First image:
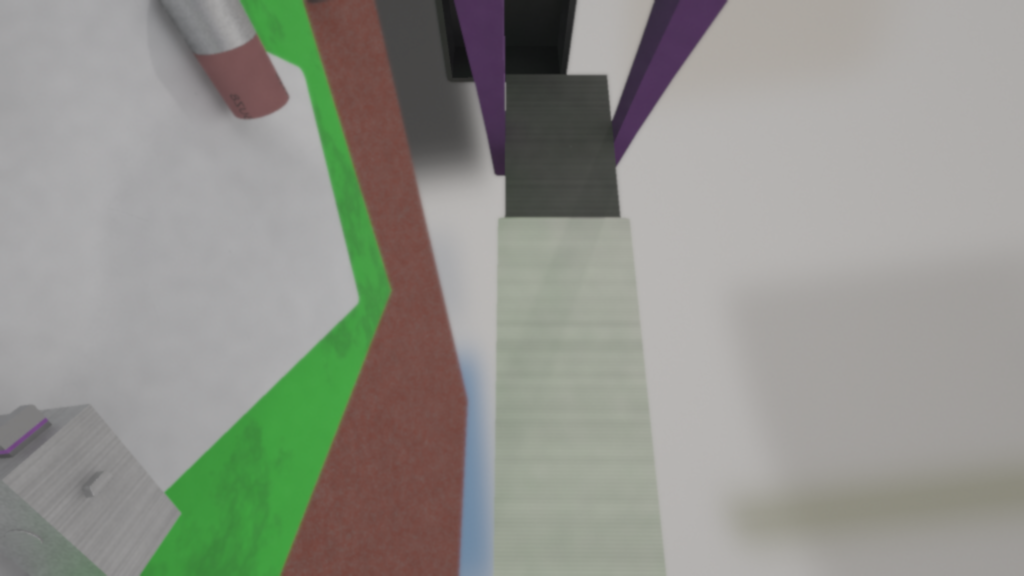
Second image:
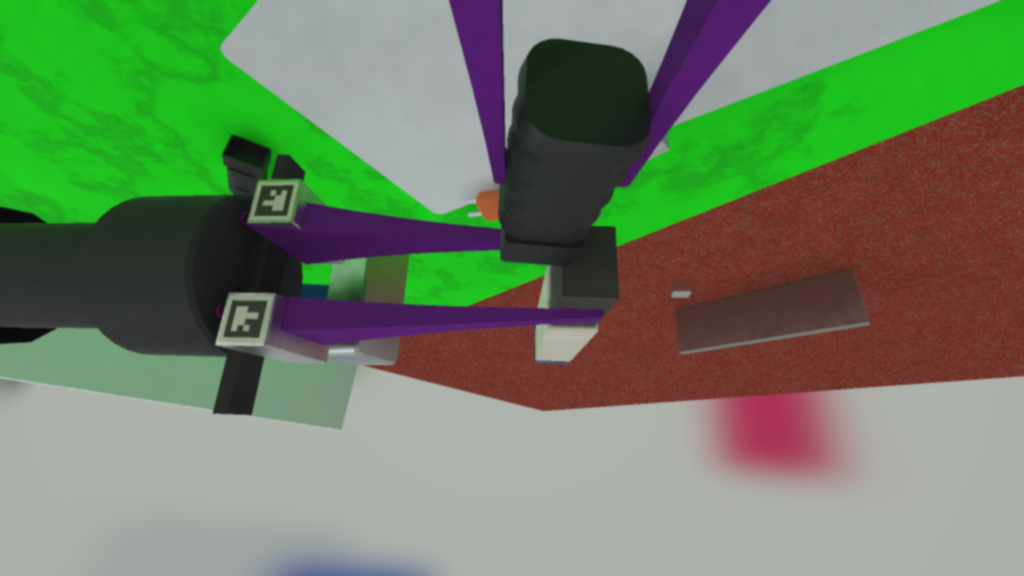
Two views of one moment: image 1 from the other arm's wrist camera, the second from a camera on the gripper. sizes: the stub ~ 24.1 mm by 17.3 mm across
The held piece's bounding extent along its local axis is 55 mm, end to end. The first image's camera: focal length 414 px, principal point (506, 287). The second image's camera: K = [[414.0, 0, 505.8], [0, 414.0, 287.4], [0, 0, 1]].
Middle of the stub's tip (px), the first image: (552, 101)
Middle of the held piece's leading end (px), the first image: (506, 38)
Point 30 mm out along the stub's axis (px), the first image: (549, 16)
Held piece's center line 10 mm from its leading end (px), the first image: (505, 11)
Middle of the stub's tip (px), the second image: (589, 260)
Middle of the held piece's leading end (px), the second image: (536, 222)
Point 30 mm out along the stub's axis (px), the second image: (611, 213)
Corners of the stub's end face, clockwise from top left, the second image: (561, 224), (615, 226), (619, 298), (562, 296)
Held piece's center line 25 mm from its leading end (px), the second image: (553, 177)
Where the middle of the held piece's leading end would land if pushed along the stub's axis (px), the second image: (535, 224)
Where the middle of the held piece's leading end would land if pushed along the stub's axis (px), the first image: (505, 43)
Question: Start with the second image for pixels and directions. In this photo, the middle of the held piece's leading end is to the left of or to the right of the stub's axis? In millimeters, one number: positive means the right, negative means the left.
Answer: -19.4
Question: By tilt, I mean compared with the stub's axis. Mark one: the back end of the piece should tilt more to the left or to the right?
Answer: left
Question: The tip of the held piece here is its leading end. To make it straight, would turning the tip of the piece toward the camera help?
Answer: No
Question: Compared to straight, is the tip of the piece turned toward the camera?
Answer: Yes
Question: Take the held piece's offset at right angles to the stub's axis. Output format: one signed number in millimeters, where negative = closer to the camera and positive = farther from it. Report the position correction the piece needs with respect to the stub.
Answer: -7.3
